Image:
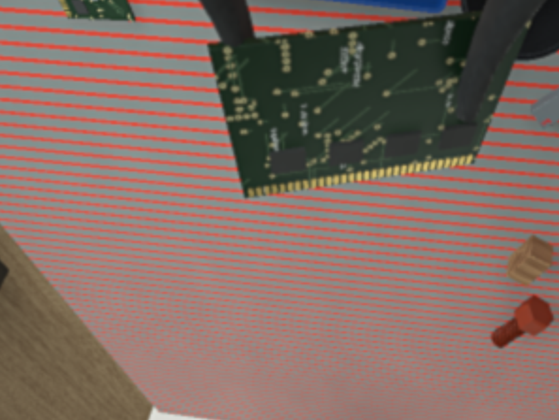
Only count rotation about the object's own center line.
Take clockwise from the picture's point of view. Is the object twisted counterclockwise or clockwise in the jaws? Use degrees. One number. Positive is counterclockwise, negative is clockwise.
15
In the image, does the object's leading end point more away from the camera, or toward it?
Away
